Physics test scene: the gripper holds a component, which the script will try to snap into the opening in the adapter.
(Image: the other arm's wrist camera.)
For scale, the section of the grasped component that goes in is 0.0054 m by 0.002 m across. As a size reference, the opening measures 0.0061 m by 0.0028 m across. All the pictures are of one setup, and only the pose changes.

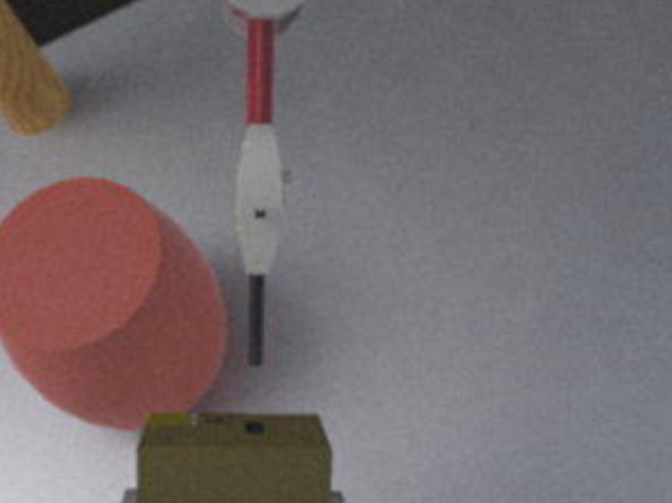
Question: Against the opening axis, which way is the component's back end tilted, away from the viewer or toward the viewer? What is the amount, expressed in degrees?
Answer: 0 degrees
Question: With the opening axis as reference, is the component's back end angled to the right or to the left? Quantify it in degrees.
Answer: 0 degrees
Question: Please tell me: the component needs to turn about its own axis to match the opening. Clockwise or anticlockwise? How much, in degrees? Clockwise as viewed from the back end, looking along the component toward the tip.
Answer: 0 degrees
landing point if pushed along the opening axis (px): (254, 427)

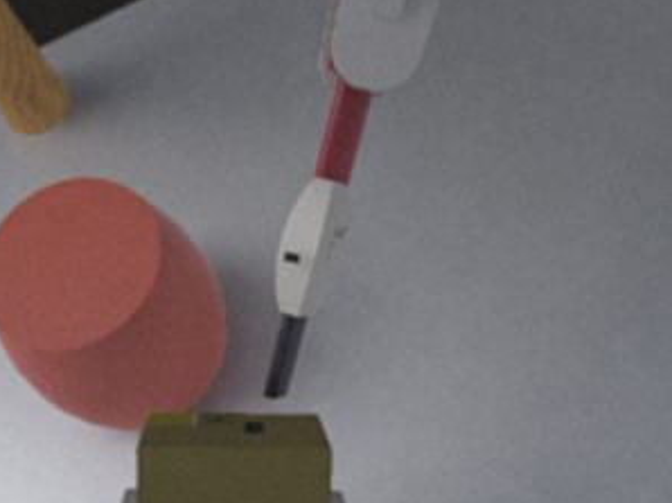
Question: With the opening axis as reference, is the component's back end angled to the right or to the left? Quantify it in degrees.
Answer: 13 degrees right
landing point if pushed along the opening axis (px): (274, 417)

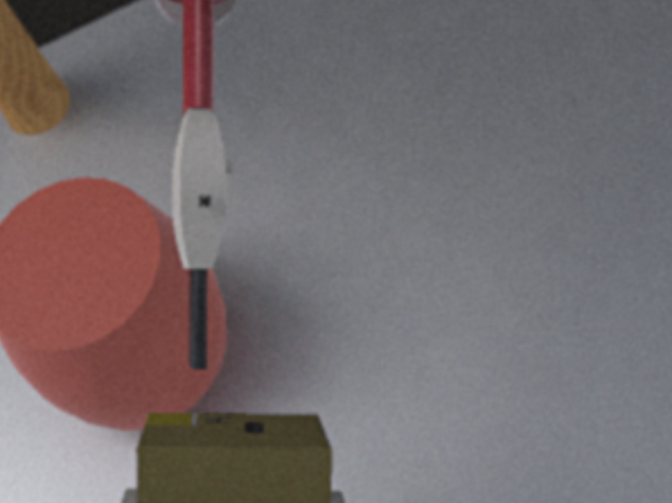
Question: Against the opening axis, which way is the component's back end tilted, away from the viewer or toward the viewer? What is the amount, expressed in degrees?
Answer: 5 degrees away
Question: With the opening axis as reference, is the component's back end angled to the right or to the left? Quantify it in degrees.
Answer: 0 degrees
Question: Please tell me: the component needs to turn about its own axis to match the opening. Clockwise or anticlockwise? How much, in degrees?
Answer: 9 degrees clockwise
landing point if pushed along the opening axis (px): (197, 445)

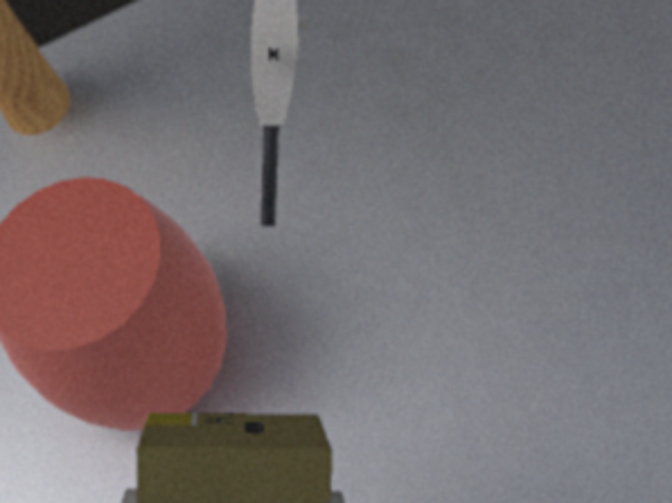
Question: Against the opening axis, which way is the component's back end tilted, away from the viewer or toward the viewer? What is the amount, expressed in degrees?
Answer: 0 degrees
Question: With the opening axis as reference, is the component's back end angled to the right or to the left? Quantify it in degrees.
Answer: 1 degree right
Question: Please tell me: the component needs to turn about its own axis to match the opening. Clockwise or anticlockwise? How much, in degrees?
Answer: 3 degrees anticlockwise
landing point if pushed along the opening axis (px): (263, 427)

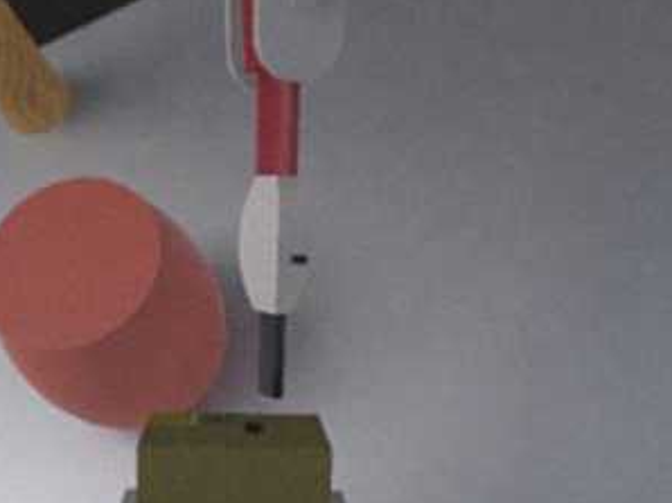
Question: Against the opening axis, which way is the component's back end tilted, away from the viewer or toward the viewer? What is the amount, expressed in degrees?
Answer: 0 degrees
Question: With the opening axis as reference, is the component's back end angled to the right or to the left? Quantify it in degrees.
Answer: 0 degrees
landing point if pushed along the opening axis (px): (270, 416)

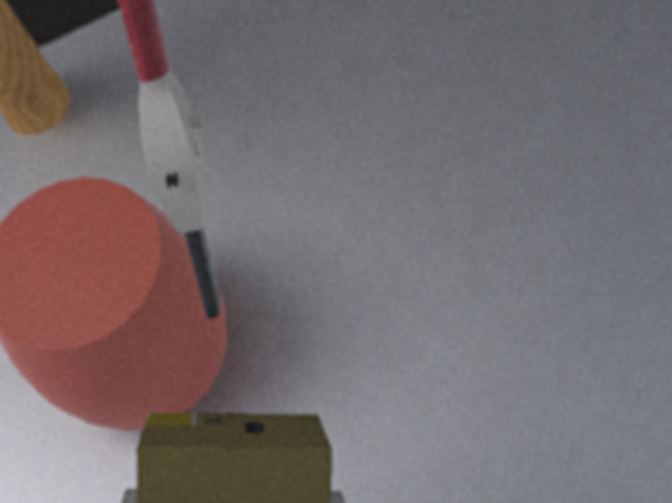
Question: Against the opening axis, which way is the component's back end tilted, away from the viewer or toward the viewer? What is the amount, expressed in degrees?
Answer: 17 degrees toward
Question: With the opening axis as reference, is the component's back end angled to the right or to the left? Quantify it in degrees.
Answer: 13 degrees left
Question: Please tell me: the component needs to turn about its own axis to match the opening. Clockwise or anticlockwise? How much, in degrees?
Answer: 5 degrees anticlockwise
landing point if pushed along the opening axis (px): (213, 427)

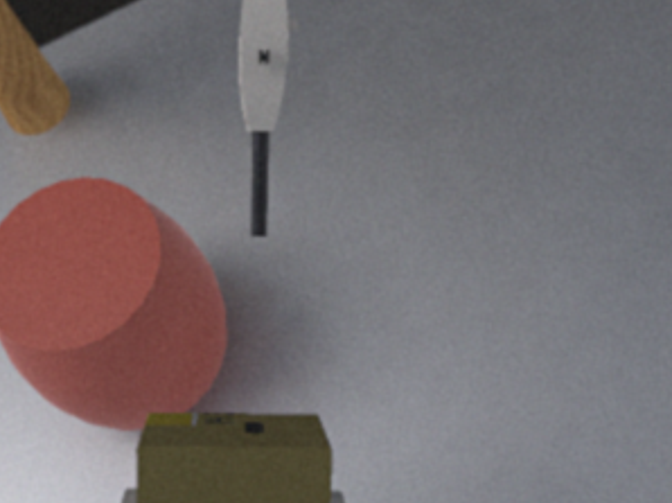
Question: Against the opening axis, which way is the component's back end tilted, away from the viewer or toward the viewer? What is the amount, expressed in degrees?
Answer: 0 degrees
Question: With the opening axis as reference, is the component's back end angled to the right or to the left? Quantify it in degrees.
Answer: 0 degrees
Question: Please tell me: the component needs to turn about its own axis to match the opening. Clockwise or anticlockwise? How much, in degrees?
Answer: 0 degrees
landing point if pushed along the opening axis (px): (254, 438)

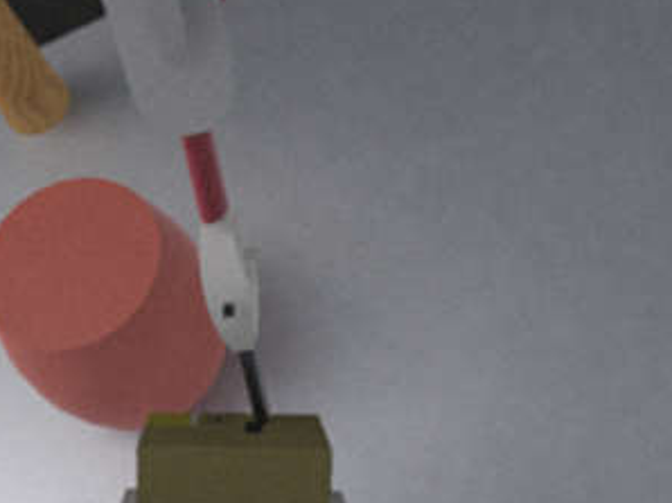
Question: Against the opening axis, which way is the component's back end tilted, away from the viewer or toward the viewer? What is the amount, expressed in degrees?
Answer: 18 degrees toward
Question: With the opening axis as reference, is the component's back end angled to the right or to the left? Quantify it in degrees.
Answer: 12 degrees left
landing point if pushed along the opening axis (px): (262, 422)
